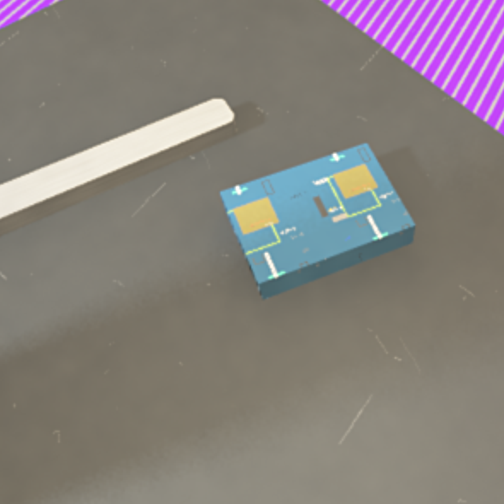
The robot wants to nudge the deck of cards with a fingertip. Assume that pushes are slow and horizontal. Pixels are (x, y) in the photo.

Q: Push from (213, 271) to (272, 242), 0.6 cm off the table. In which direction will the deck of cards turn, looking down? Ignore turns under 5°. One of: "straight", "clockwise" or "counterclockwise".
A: straight
